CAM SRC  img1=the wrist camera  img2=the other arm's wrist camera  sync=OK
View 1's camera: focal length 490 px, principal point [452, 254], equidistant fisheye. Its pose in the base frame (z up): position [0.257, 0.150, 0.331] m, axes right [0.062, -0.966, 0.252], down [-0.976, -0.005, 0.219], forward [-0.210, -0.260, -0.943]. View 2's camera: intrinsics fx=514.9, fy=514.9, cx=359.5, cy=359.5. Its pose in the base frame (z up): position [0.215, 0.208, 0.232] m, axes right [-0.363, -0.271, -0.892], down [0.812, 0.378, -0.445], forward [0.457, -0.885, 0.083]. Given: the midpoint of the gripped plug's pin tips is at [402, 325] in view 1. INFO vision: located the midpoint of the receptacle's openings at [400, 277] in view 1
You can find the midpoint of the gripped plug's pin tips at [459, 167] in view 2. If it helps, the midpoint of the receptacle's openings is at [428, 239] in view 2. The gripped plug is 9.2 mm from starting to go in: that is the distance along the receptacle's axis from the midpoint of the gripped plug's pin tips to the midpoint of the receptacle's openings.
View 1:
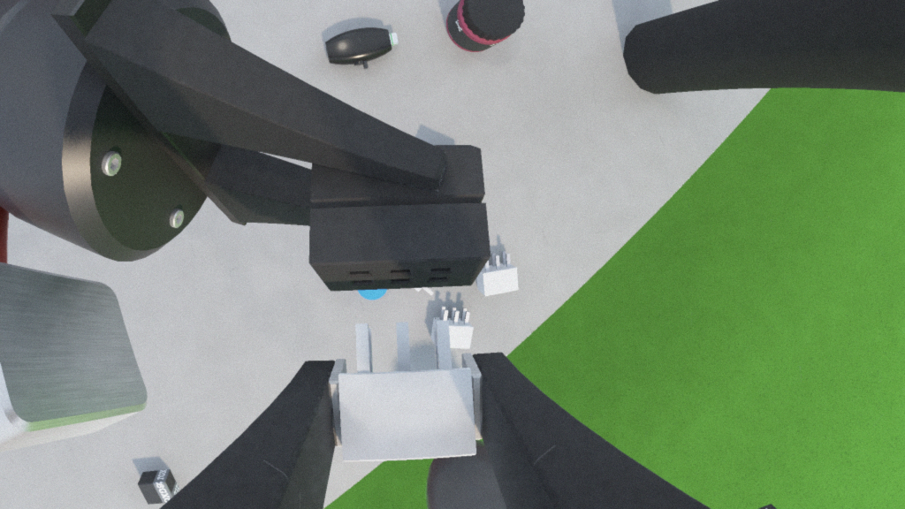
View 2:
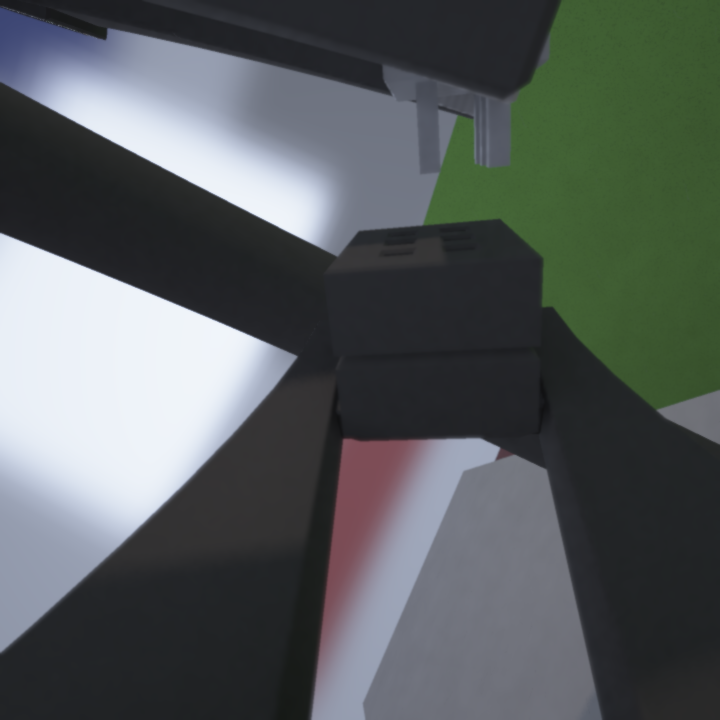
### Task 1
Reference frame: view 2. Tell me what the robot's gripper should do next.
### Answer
Move the gripped plug 5 mm left. Then push it straight in.
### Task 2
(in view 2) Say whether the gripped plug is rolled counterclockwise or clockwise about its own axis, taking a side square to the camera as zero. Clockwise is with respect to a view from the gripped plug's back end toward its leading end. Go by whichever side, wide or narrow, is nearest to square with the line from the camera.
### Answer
Counterclockwise
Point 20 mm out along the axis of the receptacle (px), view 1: [405, 376]
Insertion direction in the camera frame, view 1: [-0.06, -0.96, 0.26]
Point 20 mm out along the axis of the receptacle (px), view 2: [421, 81]
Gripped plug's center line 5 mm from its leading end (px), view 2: [458, 126]
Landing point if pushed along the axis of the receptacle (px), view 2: [461, 237]
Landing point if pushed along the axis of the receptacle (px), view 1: [400, 281]
